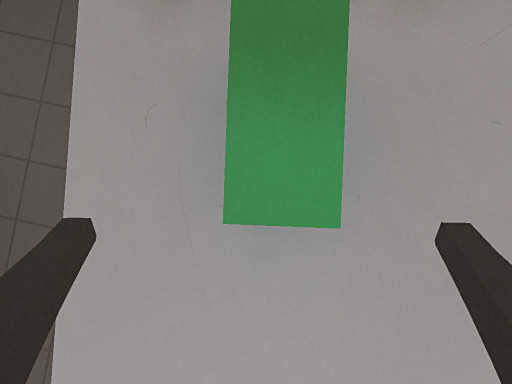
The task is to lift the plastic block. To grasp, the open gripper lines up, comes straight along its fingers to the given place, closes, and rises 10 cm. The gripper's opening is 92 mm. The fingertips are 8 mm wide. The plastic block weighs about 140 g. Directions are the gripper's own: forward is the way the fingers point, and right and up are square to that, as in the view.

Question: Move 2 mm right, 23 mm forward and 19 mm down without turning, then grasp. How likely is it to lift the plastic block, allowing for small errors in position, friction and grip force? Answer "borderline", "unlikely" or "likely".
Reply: borderline
